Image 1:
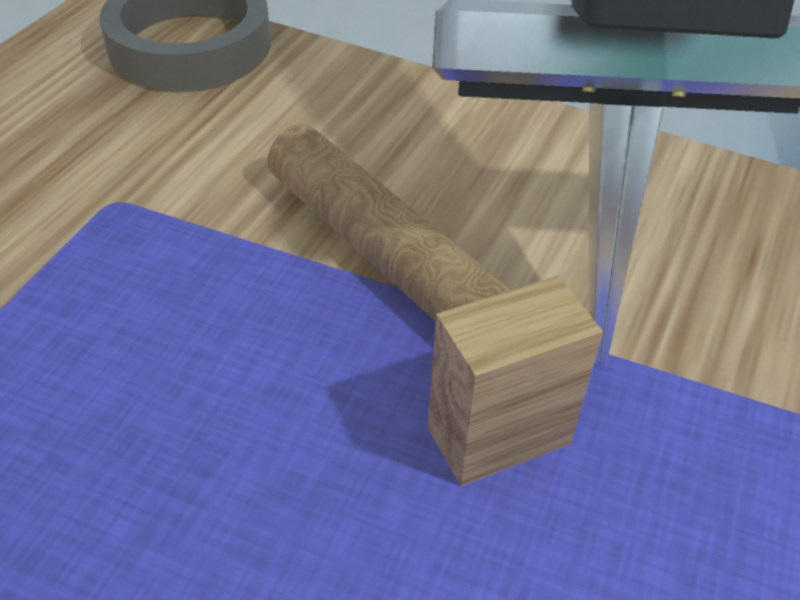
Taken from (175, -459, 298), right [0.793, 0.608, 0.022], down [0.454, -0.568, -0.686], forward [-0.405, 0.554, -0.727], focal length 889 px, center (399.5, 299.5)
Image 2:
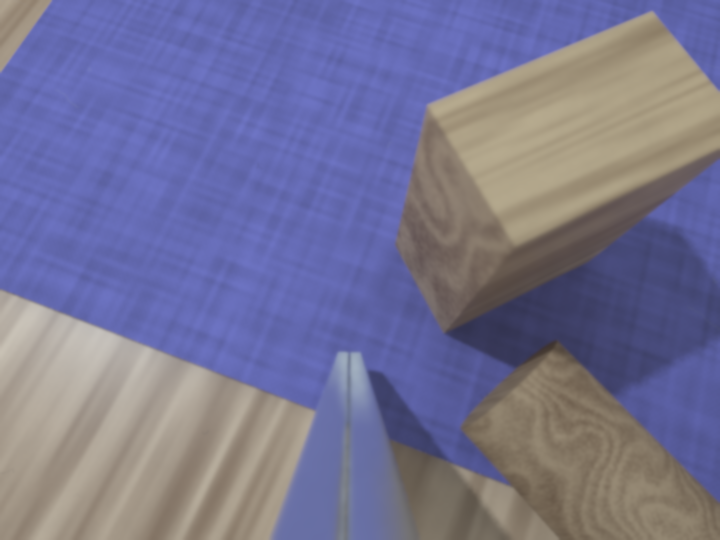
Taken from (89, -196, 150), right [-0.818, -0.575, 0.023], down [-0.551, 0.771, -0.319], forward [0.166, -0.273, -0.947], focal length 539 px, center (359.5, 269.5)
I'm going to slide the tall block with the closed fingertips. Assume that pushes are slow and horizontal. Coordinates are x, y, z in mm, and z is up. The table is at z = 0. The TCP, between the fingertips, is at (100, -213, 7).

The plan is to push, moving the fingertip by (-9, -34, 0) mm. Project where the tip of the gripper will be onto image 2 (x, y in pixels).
(447, 288)

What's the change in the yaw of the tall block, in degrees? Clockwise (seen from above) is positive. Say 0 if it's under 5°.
0
